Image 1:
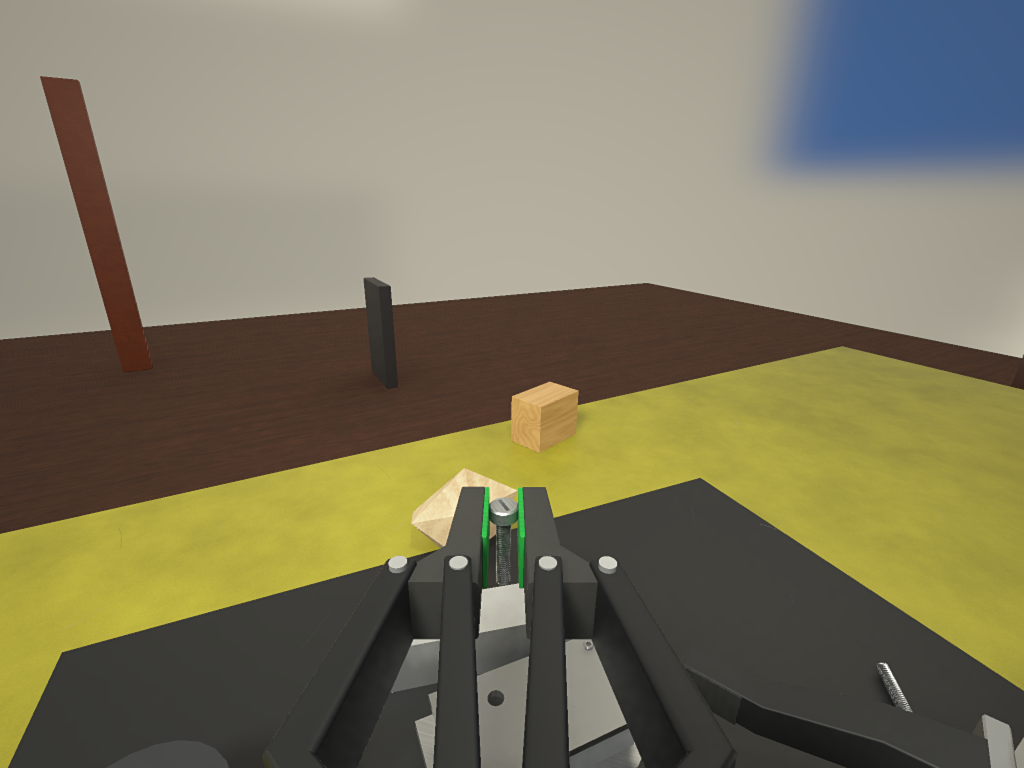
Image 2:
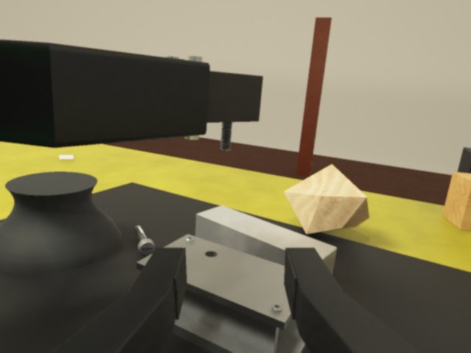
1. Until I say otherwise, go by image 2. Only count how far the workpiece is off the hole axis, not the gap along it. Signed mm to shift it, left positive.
3 mm

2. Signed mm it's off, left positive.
-3 mm
